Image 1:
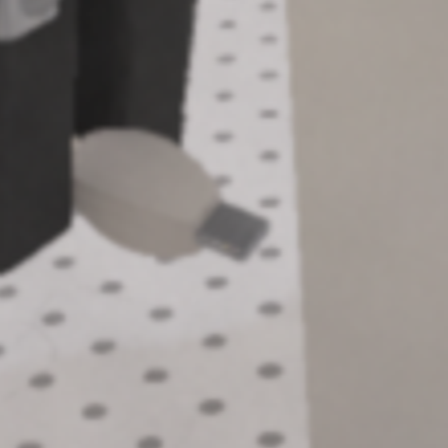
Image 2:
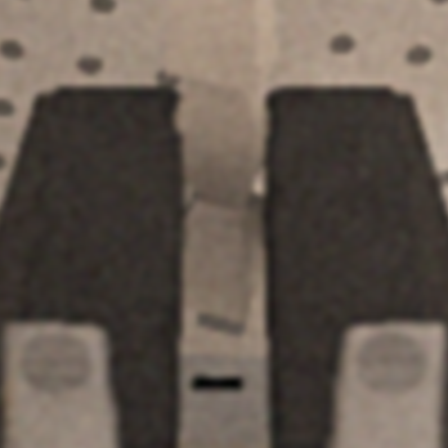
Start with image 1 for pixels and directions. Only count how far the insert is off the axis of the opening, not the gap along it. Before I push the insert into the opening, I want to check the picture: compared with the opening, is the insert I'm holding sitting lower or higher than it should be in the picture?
higher
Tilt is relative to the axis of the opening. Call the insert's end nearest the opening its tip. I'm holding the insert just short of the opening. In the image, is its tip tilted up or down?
Down
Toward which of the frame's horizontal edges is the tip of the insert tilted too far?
Toward the bottom edge
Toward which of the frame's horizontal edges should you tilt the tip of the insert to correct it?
Toward the top edge
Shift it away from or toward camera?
Away
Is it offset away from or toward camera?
Toward
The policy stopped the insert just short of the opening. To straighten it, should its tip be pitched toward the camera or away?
Its tip should be pitched toward the camera.
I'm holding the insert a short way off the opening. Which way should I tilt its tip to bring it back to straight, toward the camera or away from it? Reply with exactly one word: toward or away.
toward
